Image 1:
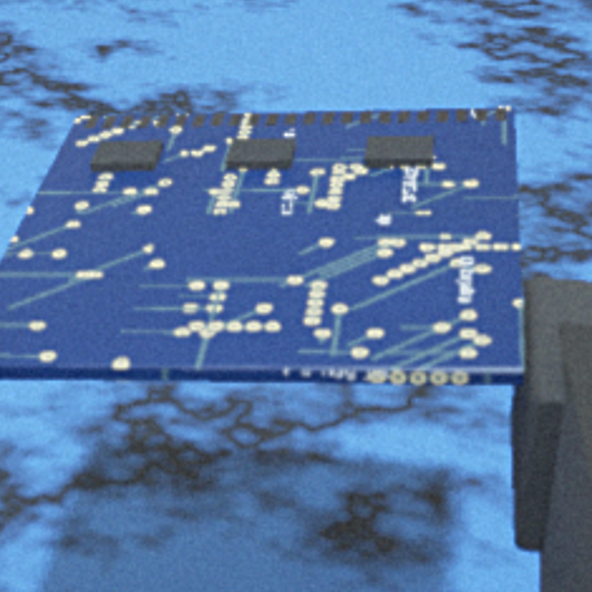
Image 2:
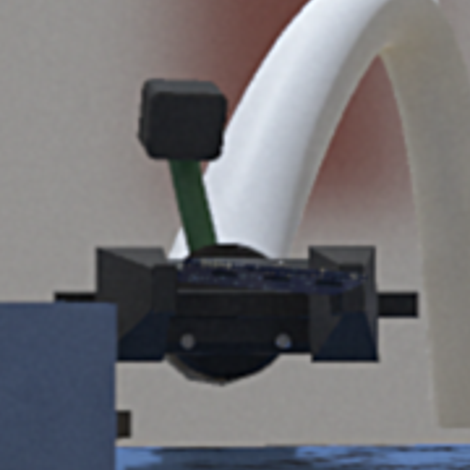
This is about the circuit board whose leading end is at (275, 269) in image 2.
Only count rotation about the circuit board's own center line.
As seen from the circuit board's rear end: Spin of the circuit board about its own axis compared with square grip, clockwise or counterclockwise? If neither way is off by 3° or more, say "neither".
Counterclockwise
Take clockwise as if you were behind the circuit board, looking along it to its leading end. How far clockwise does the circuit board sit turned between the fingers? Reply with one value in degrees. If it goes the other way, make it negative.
-5.3
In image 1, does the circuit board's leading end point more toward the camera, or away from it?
Away
